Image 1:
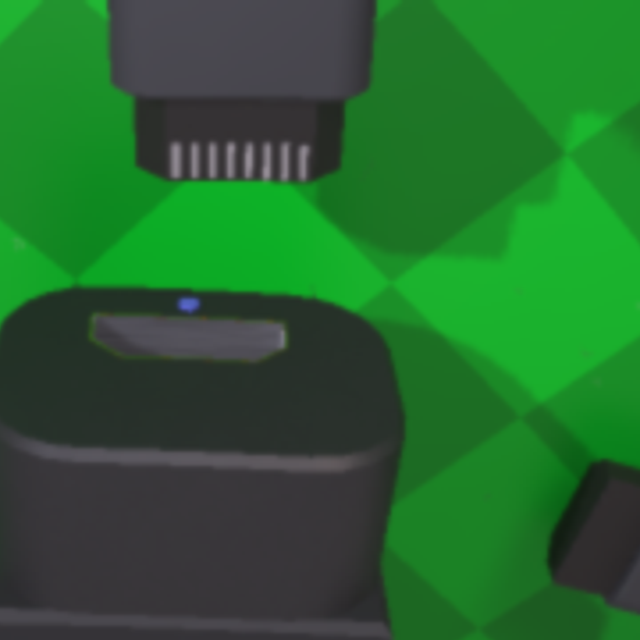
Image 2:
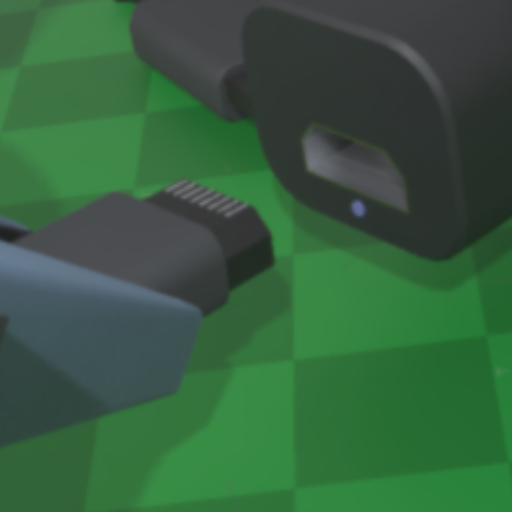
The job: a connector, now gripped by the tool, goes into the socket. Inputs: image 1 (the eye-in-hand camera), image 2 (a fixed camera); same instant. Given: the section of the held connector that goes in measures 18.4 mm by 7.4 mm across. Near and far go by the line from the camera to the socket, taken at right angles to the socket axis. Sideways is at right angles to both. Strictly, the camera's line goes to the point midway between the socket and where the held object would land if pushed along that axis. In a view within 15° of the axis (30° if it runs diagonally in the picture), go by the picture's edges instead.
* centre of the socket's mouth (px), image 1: (189, 337)
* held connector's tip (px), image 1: (238, 164)
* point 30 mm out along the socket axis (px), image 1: (207, 52)
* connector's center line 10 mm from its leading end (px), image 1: (240, 66)
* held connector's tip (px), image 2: (222, 216)
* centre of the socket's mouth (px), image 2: (352, 164)
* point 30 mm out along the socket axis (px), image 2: (176, 271)
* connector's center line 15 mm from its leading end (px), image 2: (131, 266)
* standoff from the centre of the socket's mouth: 19.5 mm
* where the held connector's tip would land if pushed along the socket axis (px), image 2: (333, 150)
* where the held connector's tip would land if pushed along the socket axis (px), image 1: (223, 344)
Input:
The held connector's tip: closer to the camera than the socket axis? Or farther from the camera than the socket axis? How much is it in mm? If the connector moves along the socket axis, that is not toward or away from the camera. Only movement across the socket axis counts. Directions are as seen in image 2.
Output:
farther, 2.1 mm
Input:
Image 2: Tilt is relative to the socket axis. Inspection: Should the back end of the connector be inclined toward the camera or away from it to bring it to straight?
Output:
The back end should be inclined 5° away from the camera.
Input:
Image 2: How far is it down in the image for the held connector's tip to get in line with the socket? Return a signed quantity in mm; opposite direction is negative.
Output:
+2.8
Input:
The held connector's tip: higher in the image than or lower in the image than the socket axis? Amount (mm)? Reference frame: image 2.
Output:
higher, 2.8 mm
